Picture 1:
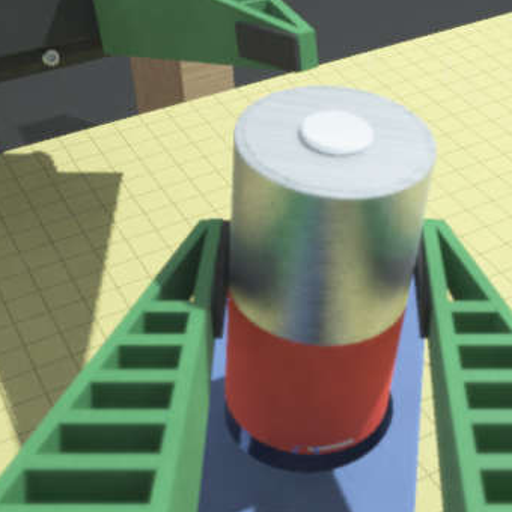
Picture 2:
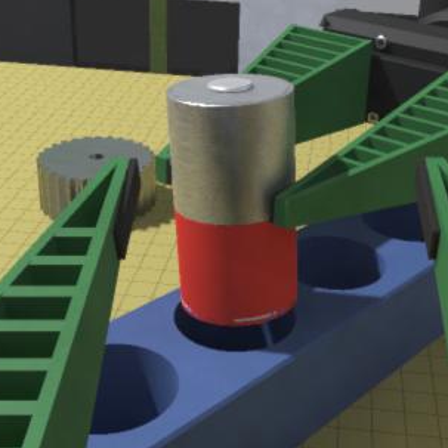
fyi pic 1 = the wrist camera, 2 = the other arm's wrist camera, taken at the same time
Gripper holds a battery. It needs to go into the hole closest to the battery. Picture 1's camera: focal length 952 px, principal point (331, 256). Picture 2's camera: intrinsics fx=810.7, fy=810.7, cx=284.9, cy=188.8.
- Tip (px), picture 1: (306, 390)
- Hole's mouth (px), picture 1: (308, 404)
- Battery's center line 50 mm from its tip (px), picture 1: (329, 190)
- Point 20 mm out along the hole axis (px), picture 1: (307, 334)
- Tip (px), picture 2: (239, 296)
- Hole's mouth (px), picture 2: (235, 315)
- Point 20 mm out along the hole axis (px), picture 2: (237, 254)
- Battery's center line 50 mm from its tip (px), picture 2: (232, 128)
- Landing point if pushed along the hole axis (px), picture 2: (239, 313)
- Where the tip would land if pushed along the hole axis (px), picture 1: (307, 408)
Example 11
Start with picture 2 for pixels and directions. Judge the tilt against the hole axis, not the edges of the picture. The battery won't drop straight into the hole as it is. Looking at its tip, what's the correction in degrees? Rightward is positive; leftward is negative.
-4.0°
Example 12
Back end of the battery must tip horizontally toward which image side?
Right
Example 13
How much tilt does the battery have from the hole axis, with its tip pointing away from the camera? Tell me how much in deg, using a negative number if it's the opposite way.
-3.7
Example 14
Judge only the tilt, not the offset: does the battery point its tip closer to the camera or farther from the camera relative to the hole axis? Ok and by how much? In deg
Closer, 3.7°
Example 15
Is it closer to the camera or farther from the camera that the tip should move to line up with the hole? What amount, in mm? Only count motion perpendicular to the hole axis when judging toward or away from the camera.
Closer, 1 mm
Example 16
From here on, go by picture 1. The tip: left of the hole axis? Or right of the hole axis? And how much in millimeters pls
0 mm
